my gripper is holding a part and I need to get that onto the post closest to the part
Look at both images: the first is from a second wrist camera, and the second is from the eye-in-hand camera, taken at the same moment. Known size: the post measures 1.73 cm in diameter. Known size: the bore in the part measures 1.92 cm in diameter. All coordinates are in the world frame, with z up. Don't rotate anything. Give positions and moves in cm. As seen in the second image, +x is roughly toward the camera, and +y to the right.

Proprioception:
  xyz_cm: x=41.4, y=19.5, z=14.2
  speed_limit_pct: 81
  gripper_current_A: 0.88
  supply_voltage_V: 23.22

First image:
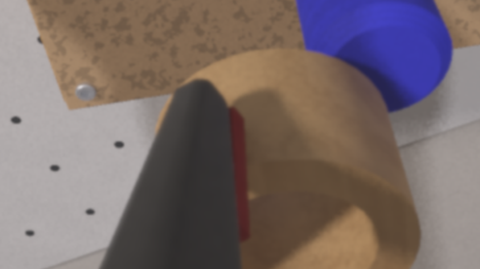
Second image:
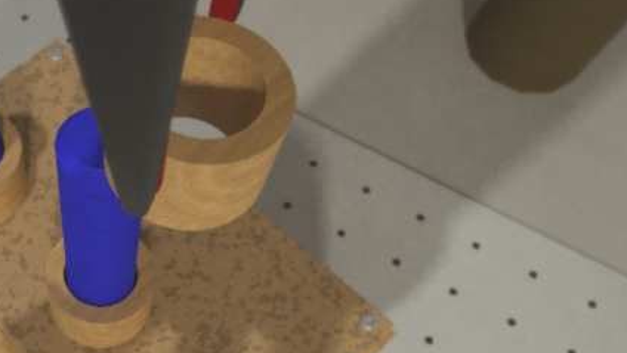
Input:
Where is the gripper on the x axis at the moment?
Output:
41.4 cm

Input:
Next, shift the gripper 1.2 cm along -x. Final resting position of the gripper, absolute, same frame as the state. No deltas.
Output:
x=40.2, y=19.5, z=14.2
